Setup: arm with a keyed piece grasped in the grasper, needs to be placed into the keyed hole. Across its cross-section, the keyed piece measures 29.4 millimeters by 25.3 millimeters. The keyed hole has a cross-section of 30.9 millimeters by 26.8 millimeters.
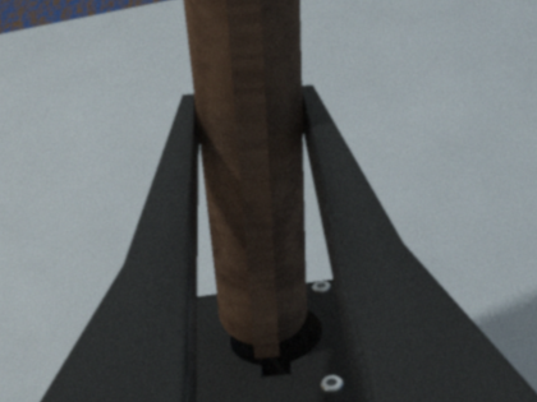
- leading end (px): [262, 308]
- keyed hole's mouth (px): [275, 333]
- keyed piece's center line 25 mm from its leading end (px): [258, 244]
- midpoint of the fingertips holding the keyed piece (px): [248, 105]
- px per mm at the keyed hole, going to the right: 3.5
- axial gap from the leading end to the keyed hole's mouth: 7 mm
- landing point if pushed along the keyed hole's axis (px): [266, 329]

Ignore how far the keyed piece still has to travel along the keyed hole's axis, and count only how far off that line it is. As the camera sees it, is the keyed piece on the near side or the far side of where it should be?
the far side

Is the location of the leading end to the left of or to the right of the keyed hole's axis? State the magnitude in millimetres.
left, 2 mm

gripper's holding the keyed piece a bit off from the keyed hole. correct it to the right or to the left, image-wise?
to the right

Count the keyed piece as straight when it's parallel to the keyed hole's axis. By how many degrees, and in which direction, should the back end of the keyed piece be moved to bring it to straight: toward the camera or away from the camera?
14.2°, away from the camera

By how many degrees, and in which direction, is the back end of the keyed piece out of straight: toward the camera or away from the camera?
14.2°, toward the camera

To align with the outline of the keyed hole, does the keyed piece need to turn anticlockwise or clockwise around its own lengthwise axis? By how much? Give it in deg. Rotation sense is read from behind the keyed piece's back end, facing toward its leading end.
clockwise, 3.3 degrees

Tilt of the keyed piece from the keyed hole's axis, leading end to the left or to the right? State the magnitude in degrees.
left, 5.0 degrees
